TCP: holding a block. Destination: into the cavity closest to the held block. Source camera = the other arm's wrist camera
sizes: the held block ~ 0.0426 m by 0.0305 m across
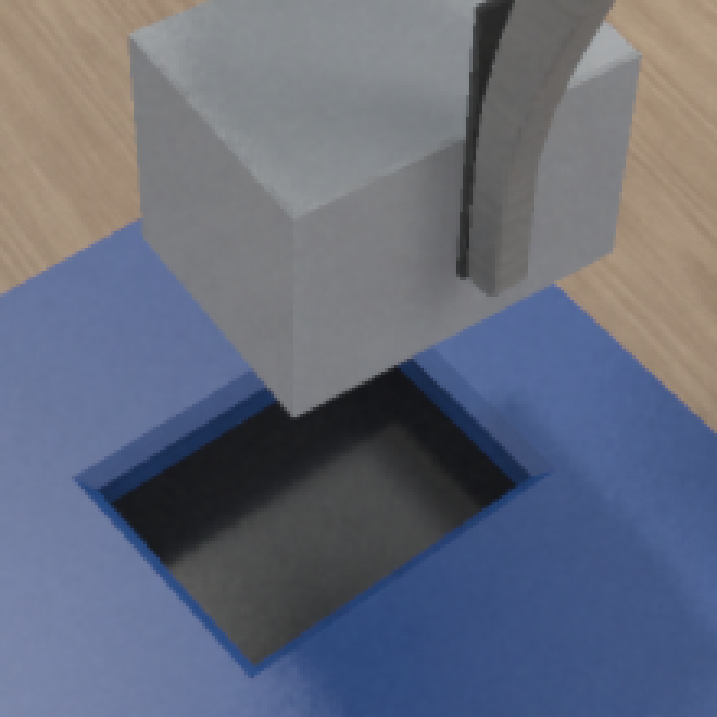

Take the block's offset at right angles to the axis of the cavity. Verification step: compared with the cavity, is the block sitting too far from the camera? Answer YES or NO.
YES

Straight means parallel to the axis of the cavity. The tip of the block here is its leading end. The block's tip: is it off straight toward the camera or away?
Toward, by 2°.

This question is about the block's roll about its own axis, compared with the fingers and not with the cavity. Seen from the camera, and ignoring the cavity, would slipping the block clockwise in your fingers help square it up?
No

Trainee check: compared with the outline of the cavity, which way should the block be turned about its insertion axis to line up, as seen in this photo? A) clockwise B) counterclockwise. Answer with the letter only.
B

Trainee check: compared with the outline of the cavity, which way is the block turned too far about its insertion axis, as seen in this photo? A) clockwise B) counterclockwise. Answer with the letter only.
A

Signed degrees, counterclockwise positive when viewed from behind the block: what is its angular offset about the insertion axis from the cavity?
-5

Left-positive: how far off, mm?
-5.4 mm
